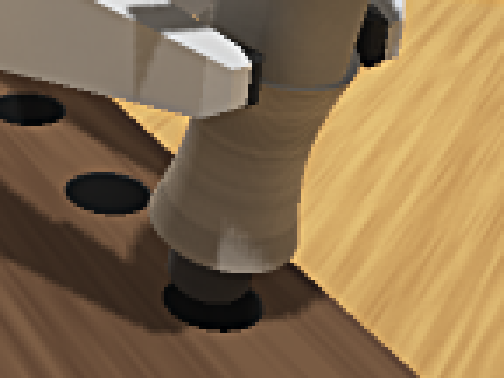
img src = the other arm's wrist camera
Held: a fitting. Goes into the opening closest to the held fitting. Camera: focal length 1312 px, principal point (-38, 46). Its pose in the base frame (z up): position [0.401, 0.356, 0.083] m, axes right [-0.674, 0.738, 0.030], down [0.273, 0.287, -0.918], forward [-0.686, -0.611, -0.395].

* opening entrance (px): (213, 301)
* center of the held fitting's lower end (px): (207, 275)
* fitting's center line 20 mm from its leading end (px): (255, 114)
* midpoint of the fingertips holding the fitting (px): (320, 62)
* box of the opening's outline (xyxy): [164, 274, 262, 330]
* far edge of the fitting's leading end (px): (211, 250)
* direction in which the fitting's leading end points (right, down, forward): [-0.12, 0.83, 0.54]
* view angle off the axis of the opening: 57°
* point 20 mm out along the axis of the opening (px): (236, 120)
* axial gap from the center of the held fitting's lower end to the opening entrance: 1.4 mm
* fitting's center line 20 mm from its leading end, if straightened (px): (229, 95)
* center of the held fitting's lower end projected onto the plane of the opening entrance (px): (206, 286)

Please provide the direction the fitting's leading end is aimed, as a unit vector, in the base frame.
[-0.06, -0.18, -0.98]

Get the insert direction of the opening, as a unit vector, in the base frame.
[0.00, 0.00, -1.00]

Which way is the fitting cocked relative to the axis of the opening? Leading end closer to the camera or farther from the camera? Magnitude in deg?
8° farther

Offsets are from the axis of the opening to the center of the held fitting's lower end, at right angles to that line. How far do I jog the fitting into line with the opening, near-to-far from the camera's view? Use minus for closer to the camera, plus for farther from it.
-2.5 mm

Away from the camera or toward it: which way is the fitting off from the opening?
away

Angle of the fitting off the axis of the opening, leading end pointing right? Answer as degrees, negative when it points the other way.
-7

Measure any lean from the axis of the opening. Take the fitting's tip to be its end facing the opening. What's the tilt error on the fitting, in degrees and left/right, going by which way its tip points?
7° left

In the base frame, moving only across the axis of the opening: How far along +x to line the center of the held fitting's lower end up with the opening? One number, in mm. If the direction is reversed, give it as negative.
1.8

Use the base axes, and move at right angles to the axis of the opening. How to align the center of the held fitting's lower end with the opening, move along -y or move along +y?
+y

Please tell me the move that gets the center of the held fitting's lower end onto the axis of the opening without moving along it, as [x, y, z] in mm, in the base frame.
[1.8, 2.0, 0.0]
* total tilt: 11°
